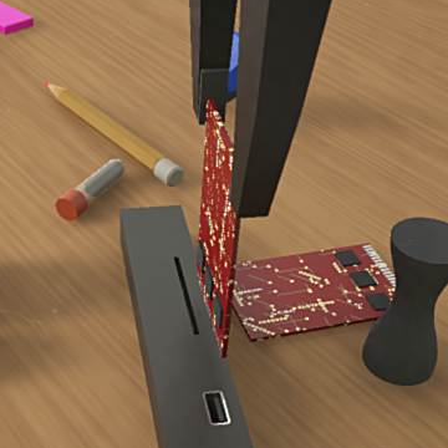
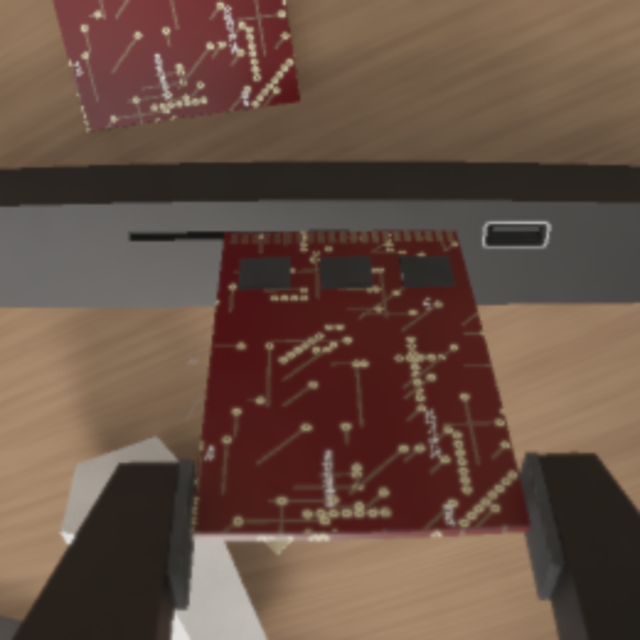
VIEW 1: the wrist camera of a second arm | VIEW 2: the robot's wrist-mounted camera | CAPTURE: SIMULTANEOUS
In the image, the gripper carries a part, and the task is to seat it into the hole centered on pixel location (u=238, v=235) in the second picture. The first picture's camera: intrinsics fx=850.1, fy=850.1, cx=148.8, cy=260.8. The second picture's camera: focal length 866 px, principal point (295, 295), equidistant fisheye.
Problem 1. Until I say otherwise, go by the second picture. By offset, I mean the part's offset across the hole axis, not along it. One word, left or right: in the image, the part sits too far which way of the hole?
right

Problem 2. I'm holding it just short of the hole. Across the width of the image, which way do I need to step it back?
To the left.

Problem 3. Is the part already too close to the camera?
Yes

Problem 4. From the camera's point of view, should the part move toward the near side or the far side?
Toward the far side.
